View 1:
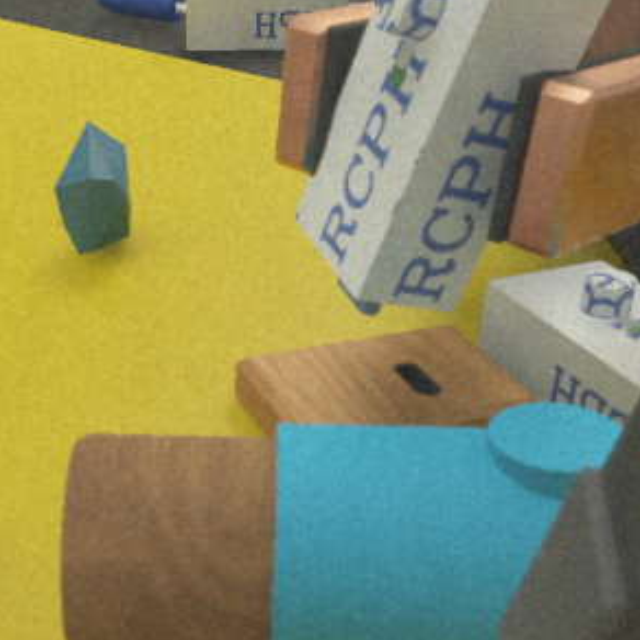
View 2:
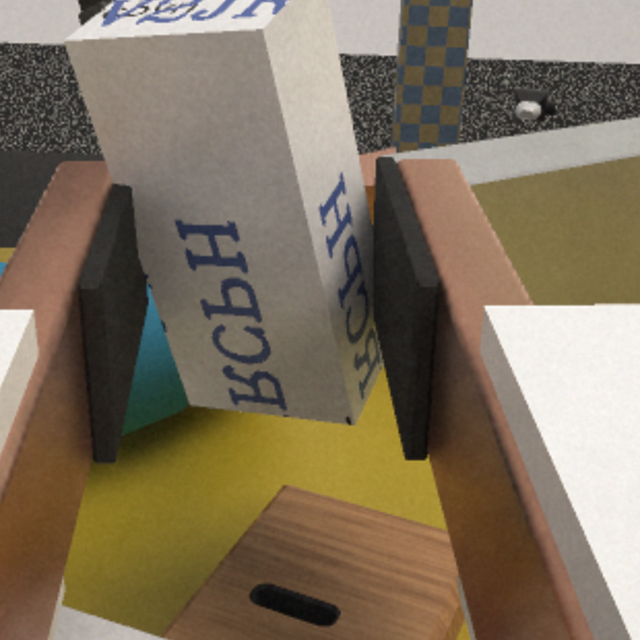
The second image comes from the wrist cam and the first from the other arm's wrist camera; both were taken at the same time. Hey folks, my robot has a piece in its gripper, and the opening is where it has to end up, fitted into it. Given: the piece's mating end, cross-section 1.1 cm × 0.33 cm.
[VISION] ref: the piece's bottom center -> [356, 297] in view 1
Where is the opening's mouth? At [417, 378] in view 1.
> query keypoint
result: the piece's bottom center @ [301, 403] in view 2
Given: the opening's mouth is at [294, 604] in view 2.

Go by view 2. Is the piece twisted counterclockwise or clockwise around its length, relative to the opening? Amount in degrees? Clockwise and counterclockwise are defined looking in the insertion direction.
counterclockwise, 1°
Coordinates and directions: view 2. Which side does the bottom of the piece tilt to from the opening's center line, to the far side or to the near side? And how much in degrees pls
far side, 12°
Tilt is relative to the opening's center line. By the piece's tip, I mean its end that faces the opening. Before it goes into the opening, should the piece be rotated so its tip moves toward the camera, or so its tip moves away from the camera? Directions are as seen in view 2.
It should be rotated so its tip moves toward the camera.
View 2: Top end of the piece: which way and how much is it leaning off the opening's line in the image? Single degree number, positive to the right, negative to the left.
-13°
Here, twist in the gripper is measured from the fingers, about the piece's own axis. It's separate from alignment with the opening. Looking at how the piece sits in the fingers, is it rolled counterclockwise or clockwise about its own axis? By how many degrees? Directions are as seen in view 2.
clockwise, 24°
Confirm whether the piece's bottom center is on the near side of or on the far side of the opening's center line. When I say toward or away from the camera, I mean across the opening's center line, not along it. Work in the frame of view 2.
far side
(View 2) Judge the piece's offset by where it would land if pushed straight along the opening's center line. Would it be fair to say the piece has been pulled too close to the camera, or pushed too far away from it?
pushed
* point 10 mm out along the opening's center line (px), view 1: [424, 324]
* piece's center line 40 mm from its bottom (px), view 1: [475, 28]
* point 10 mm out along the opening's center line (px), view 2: [296, 541]
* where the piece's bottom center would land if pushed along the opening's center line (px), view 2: [296, 522]
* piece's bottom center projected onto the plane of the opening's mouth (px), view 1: [345, 413]
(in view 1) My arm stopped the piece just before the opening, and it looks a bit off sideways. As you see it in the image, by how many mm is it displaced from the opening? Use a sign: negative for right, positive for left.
+11 mm
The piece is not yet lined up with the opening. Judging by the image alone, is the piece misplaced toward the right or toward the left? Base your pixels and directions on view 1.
Toward the left
